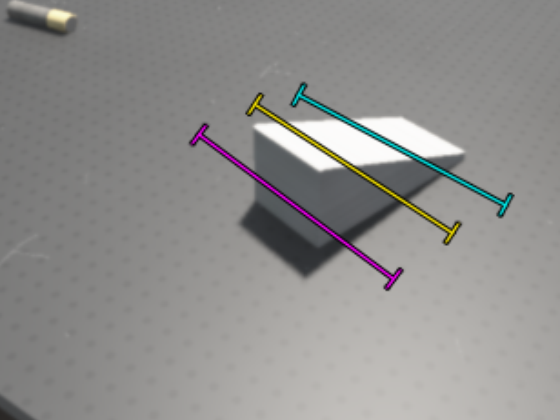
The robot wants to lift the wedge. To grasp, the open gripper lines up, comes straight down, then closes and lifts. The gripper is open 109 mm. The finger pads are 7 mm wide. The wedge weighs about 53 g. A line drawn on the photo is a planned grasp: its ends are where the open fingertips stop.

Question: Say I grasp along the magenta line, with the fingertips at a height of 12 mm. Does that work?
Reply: Yes
